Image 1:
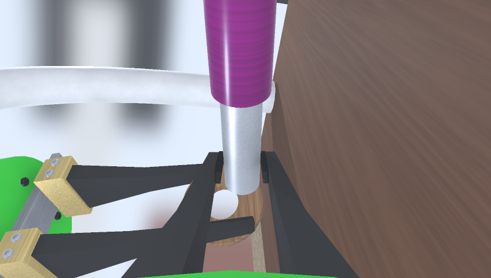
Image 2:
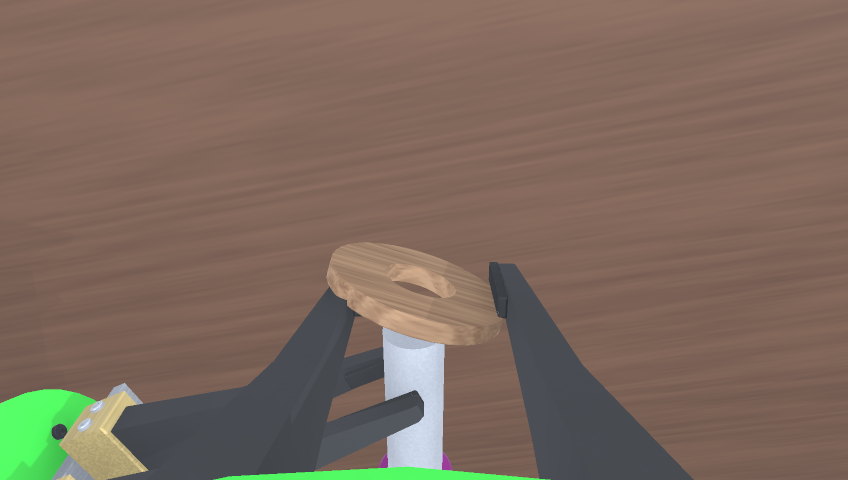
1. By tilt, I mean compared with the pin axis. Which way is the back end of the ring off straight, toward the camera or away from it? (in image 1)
Away from the camera, by 17°.
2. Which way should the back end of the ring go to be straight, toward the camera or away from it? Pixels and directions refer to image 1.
Toward the camera, by 17°.
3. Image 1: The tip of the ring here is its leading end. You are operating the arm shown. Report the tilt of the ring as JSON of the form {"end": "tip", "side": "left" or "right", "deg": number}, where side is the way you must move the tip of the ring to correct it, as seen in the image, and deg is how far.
{"end": "tip", "side": "right", "deg": 11}
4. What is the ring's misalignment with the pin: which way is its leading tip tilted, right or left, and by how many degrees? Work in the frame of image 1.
Left, 11 degrees
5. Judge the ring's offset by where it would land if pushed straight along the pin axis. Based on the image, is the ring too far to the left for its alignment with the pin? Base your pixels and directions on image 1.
Yes
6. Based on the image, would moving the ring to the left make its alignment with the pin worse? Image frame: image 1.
Yes
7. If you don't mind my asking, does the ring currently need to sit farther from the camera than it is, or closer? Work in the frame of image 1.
closer
